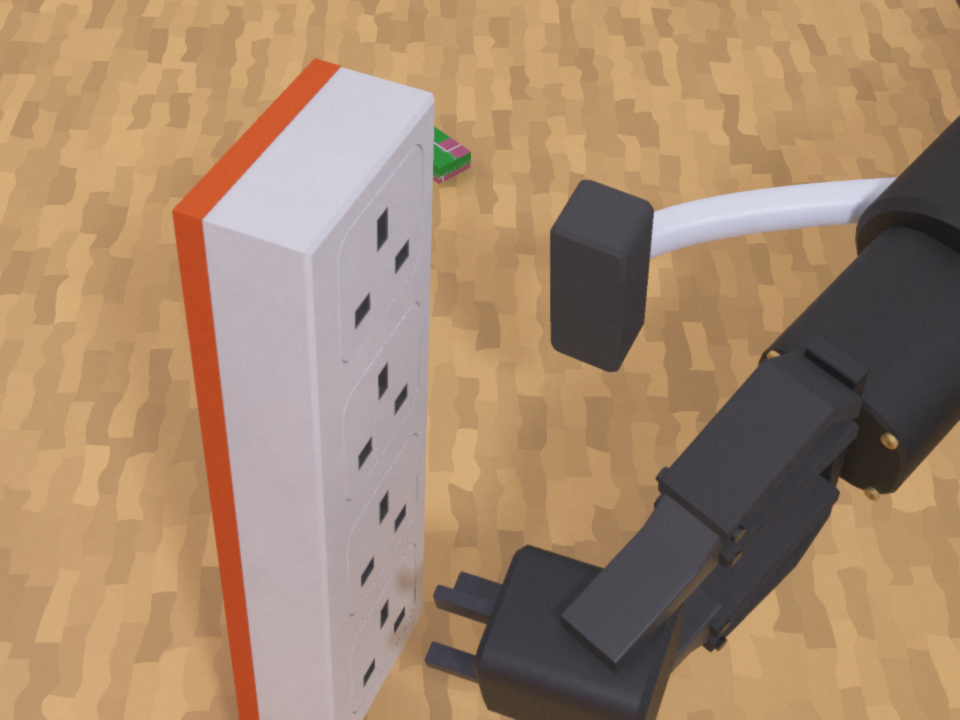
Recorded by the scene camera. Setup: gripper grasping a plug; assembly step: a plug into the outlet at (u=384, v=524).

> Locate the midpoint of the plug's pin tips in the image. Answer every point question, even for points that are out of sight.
(439, 605)

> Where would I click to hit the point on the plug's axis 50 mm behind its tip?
(611, 662)

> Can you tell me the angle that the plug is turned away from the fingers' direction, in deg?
66°

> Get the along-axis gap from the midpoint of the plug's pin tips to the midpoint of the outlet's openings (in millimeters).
26.1 mm

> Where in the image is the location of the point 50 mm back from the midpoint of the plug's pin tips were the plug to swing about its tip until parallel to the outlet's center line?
(608, 670)

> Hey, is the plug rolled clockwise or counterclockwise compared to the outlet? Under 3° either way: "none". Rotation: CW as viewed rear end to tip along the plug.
Counterclockwise

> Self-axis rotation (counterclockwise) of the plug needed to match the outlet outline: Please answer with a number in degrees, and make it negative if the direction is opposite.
-17

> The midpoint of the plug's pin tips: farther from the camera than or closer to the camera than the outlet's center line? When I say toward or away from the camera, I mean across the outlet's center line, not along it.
Closer

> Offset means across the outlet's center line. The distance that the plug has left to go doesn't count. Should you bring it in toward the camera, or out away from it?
Out away from it

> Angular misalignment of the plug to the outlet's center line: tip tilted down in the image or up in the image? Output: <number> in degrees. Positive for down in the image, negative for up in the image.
2

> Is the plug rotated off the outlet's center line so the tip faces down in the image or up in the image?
Down

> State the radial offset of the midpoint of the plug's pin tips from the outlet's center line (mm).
18.9 mm
